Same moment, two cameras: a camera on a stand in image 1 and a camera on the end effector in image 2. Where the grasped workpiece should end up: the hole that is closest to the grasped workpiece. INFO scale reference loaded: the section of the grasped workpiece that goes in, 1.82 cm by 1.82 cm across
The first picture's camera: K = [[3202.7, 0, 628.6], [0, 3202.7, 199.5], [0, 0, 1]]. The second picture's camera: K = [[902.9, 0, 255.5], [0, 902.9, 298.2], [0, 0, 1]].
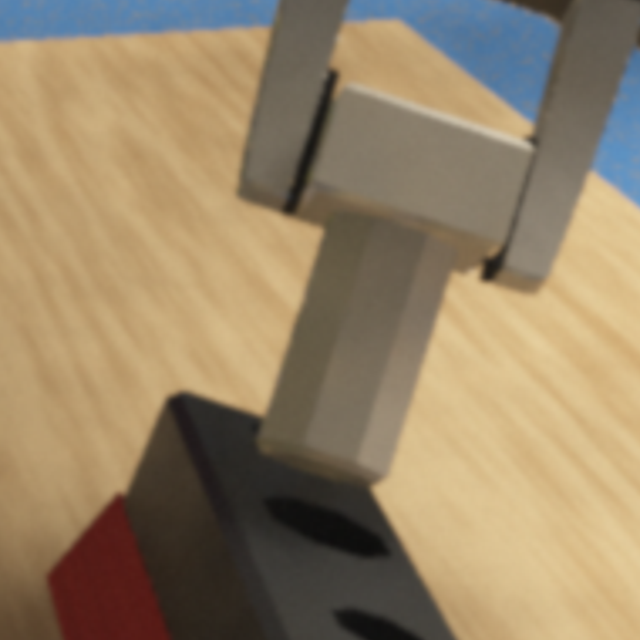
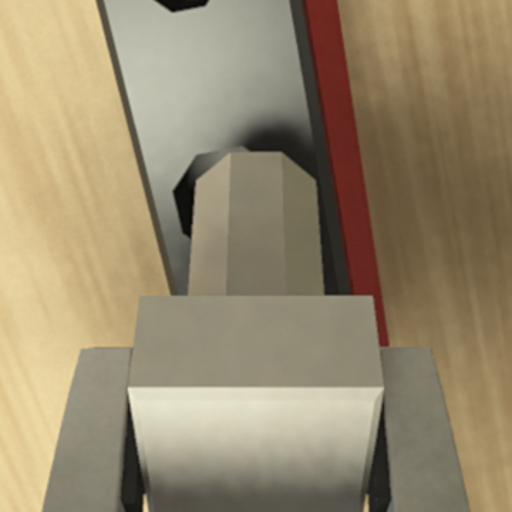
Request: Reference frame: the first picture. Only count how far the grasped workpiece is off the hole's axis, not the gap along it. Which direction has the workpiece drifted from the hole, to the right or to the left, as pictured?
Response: It has drifted to the left.
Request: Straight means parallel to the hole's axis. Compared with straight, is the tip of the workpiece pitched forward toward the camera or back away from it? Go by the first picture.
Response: The tip is pitched forward toward the camera.
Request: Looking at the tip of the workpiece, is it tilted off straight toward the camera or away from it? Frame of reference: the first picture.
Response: Toward
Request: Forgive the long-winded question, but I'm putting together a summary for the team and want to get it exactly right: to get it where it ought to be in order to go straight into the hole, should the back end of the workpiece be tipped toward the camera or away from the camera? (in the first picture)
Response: Toward
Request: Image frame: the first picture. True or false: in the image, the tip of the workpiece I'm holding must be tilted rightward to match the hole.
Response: False
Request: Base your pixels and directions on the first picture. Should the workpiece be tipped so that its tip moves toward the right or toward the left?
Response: Its tip should move toward the left.
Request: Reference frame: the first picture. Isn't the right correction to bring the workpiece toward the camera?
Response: No
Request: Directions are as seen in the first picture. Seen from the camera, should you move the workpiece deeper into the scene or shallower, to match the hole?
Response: Deeper
